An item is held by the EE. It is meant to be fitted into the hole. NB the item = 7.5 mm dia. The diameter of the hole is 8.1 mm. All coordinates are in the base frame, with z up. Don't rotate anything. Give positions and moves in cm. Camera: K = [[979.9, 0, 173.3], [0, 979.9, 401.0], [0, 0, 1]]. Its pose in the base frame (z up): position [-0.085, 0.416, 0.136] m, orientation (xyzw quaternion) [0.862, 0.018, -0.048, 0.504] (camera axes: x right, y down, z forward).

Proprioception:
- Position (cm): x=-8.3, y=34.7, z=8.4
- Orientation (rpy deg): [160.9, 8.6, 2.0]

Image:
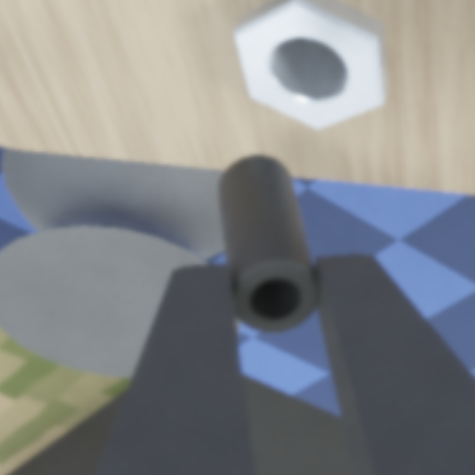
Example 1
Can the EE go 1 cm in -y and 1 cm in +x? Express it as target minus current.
x=1.0, y=-1.0, z=0.0
